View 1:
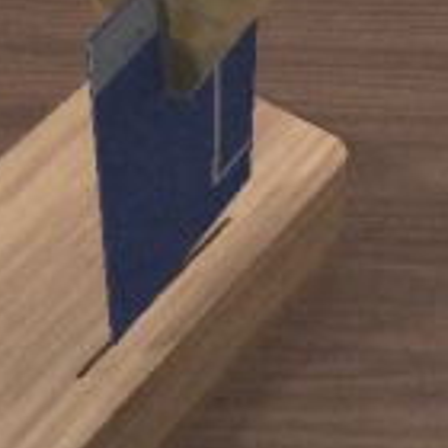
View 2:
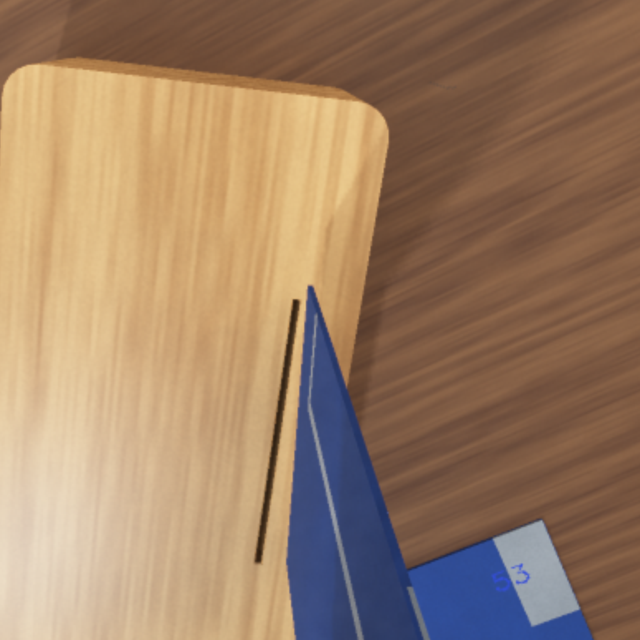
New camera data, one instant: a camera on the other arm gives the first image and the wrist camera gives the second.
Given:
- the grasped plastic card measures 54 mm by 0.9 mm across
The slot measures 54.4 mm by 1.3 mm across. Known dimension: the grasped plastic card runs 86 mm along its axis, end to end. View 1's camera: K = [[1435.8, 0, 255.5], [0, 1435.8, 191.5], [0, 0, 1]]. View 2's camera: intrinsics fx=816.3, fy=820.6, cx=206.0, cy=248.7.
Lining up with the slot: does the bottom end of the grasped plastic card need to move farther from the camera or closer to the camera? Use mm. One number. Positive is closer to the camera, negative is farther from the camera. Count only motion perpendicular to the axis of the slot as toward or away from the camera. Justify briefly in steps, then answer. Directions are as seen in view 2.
View 2: tip at (298, 430), slot at (276, 437)
View 1: tip at (184, 257), slot at (158, 293)
Let g be the gap along the axis, d the offset away from view 2's camera, and s the offset to the right in view 2
s ≈ 4.1 mm
In view 2 it looks -0.9 mm out along the axis: 0.47 g + 0.88 d - 0.02 s = -0.9
In view 1 it looks 7.3 mm out along the axis: 0.62 g - 0.71 d - 0.33 s = 7.3
Solving: g = 8.0 mm, d = -5.2 mm
So: -5.2
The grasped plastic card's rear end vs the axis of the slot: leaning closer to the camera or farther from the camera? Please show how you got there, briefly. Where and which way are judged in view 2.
If it were straight, the grasped plastic card would be seen about 28° from end-on
It's seen about 29° from end-on
Its rear end leans 29 - 28 = 1° farther from the camera, so its tip points closer to the camera
So: farther
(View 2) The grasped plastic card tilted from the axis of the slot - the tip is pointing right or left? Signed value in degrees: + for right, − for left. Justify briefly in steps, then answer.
Tip at (298, 430)
30 mm back along its center line: (318, 537)
If it were straight, that would be at (313, 531)
The difference has a component of 3.7 px right
At about 7.15 px/mm, that's 3.7 / 7.15 = 0.5 mm
Its rear end leans asin(0.5 / 30) = 1° that way, so its tip points left
So: -1
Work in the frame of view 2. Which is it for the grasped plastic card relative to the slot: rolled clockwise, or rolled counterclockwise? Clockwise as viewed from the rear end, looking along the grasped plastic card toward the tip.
counterclockwise
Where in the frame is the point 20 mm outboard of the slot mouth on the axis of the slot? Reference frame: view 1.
(155, 233)
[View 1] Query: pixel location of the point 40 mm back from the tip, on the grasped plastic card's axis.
(182, 131)
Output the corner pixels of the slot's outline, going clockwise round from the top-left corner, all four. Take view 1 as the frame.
(226, 218), (230, 220), (83, 375), (78, 372)
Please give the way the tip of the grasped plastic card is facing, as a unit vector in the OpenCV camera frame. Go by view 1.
[-0.03, 0.65, 0.76]
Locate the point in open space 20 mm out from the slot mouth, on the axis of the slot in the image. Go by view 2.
(282, 496)
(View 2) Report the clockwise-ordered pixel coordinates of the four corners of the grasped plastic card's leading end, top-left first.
(306, 292), (312, 292), (291, 555), (286, 554)
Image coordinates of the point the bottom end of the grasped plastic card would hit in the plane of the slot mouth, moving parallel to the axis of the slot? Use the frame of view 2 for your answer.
(295, 409)
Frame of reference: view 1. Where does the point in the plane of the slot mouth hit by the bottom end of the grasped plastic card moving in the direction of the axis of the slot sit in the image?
(184, 281)
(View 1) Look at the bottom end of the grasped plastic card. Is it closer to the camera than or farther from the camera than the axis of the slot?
farther
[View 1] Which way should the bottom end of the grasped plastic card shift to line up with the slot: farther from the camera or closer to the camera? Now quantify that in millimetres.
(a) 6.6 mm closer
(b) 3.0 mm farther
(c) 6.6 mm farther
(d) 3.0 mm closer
d
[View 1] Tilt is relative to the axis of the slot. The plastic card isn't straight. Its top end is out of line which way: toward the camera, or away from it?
toward
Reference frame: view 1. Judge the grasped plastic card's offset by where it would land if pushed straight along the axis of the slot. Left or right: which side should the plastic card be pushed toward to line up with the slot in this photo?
left
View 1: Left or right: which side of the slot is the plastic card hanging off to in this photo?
right
